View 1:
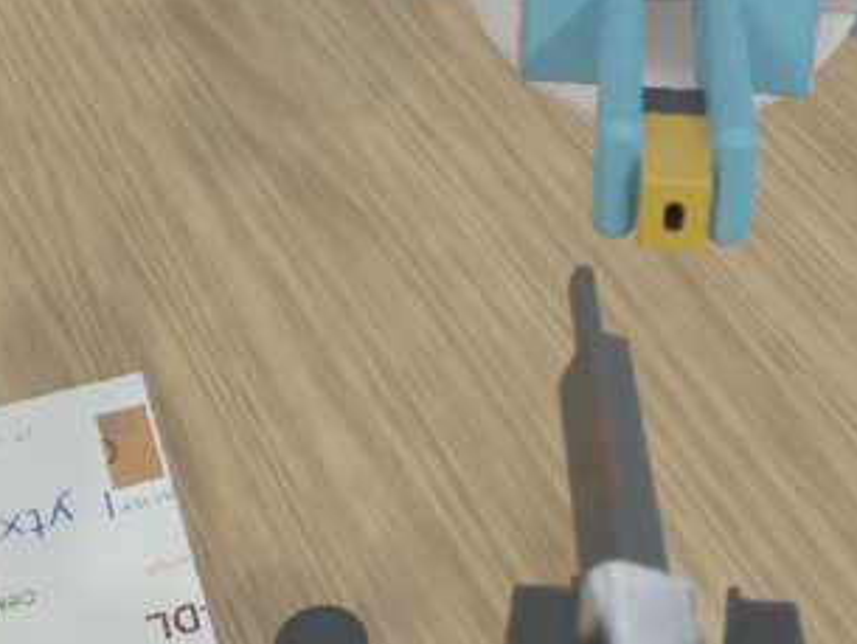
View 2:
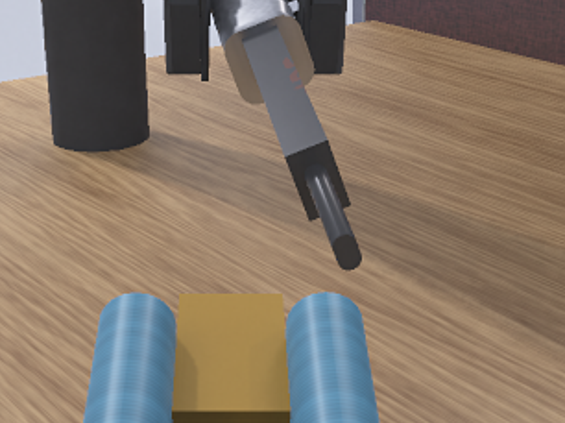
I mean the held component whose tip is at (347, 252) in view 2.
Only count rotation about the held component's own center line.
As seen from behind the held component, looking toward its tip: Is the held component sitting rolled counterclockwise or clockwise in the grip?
Clockwise
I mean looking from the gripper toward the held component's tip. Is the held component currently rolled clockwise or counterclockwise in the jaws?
Clockwise
